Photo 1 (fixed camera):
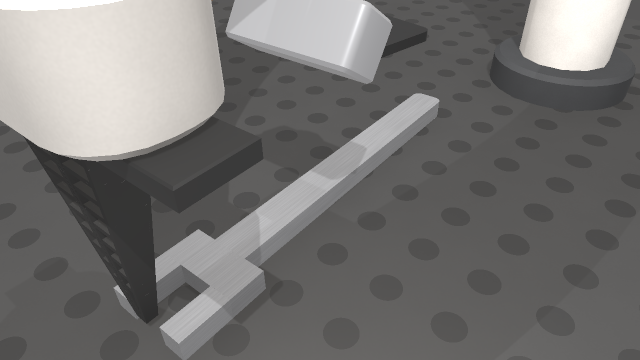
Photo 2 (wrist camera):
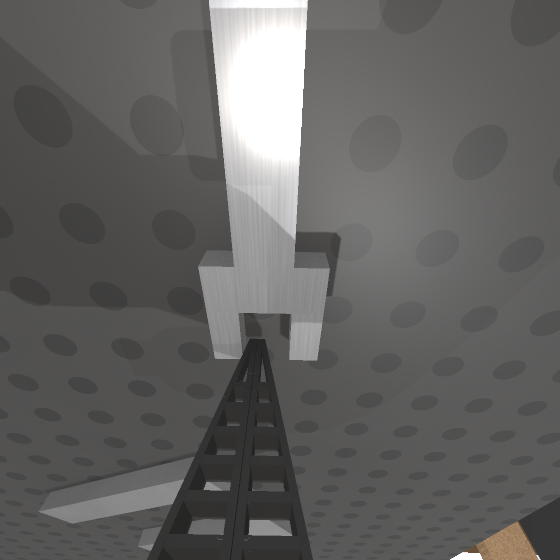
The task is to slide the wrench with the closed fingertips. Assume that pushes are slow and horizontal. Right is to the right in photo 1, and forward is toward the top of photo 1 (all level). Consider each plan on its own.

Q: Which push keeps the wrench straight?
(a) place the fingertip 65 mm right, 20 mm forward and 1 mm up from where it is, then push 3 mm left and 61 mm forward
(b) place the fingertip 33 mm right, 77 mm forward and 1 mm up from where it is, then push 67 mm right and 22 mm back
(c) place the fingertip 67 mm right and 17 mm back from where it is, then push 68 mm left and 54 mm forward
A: (a)

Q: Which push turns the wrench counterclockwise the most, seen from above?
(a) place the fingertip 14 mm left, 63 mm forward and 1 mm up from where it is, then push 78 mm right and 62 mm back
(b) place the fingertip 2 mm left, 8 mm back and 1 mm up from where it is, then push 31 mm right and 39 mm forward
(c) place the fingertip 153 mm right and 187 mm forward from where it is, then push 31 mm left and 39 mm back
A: (a)

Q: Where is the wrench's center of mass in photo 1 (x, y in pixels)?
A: (315, 191)

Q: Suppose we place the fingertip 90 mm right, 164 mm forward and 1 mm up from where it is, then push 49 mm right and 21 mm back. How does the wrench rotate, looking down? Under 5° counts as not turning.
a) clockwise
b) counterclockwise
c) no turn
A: a

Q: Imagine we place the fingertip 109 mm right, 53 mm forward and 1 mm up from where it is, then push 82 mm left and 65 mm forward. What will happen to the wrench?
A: It slides, and turns counterclockwise by about 35° (seen from above).

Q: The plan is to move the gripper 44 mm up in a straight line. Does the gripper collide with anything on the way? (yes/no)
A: no

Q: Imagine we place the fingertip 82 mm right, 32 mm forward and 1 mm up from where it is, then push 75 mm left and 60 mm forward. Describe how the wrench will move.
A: It slides, and turns clockwise by about 30° (seen from above).

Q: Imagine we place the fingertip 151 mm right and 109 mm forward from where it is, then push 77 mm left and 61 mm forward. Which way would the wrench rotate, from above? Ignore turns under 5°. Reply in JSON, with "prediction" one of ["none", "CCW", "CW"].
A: {"prediction": "CCW"}

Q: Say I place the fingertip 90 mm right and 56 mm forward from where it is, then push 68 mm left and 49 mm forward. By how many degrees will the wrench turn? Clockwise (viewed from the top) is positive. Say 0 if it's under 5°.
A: -28

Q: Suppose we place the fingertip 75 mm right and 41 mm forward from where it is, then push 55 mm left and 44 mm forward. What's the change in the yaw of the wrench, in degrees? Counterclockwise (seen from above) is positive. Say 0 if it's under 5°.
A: -25

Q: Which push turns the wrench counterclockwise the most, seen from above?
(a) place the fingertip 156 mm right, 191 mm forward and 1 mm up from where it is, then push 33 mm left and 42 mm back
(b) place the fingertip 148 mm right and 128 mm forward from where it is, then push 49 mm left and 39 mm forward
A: (b)
